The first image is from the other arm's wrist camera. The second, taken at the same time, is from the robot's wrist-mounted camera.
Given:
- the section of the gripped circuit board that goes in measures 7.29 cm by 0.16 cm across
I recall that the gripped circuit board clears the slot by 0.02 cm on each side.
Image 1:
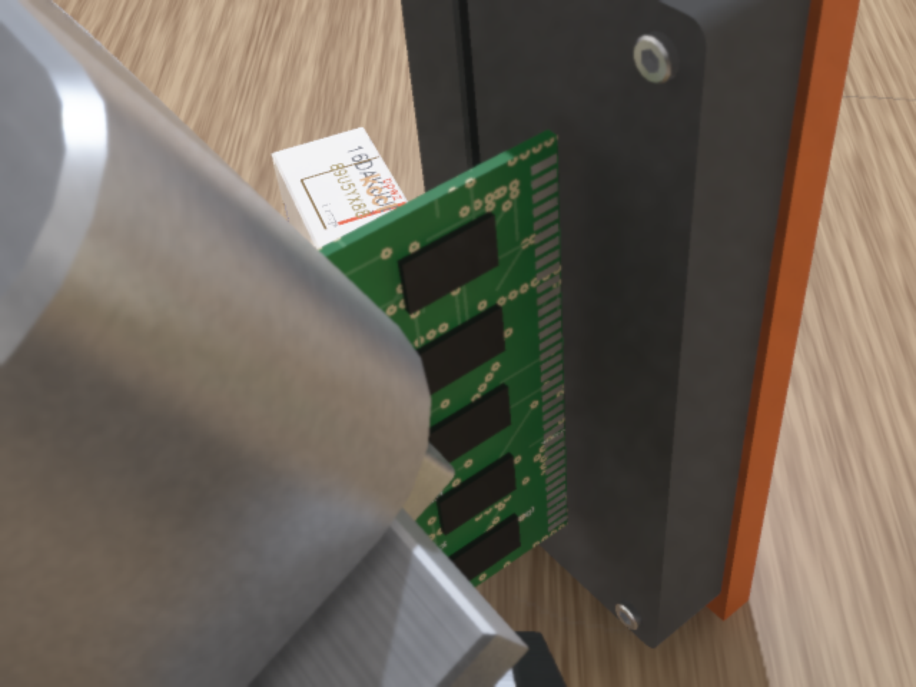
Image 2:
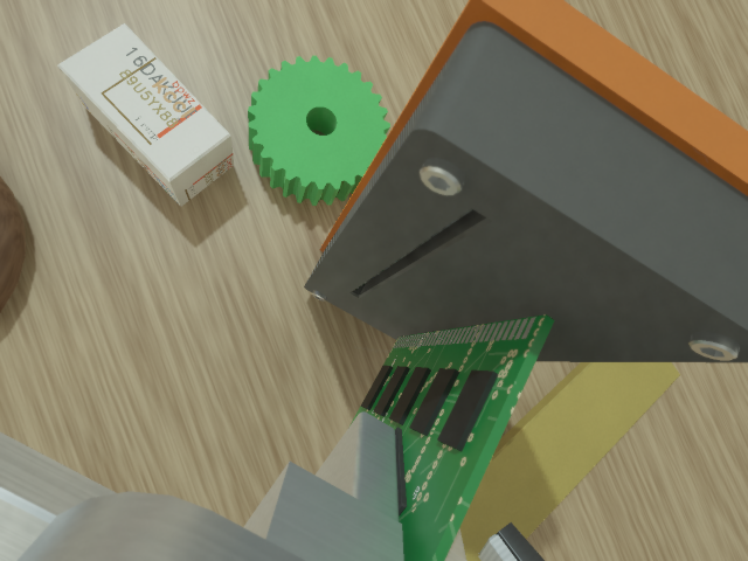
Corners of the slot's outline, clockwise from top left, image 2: (352, 293), (468, 214), (482, 223), (359, 296)
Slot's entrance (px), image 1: (479, 230)
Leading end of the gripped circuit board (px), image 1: (560, 359)
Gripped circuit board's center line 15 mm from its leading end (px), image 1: (470, 414)

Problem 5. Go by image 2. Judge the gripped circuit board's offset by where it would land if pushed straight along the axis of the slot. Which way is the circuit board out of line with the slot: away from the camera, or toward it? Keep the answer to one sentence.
It is out of line away from the camera.

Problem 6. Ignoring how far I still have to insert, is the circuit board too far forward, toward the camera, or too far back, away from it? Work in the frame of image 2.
It's too far back.
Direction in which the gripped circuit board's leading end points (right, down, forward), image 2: [0.49, -0.83, 0.26]
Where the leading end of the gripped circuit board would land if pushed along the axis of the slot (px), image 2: (454, 321)
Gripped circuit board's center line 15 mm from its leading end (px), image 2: (418, 392)
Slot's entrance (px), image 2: (393, 270)
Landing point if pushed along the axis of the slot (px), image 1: (572, 350)

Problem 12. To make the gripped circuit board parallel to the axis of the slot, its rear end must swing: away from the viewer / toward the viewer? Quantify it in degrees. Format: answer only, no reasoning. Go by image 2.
0°

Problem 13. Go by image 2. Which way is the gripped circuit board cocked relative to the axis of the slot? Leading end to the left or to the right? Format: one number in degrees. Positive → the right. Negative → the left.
2
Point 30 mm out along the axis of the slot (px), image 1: (297, 336)
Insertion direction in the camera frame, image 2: [0.45, -0.86, 0.26]

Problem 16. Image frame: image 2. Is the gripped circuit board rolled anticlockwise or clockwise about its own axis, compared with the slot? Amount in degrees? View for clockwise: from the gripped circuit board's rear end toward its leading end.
0°
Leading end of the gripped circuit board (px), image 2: (450, 330)

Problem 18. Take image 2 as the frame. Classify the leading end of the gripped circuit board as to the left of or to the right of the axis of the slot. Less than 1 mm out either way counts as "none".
Right
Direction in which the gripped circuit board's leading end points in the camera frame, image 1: [0.80, -0.47, 0.37]

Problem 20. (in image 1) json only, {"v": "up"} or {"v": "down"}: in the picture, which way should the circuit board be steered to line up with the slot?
{"v": "up"}

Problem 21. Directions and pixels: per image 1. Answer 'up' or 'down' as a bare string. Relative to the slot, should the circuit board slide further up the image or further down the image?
up
